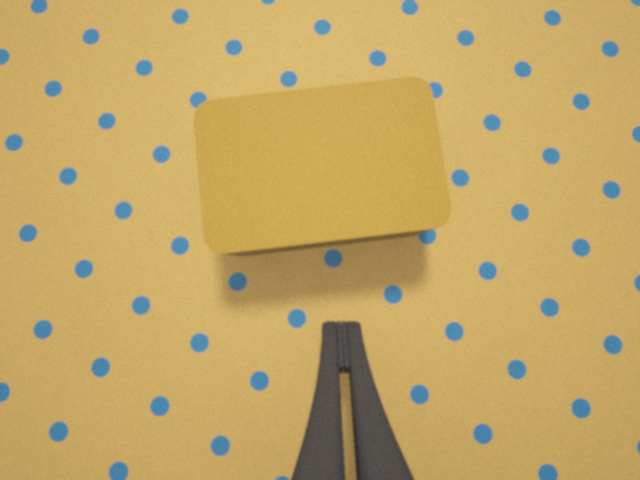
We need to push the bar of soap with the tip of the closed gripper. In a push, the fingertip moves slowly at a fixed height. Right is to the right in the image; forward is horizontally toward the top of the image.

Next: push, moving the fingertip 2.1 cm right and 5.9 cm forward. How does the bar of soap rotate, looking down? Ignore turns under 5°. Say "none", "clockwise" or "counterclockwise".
counterclockwise
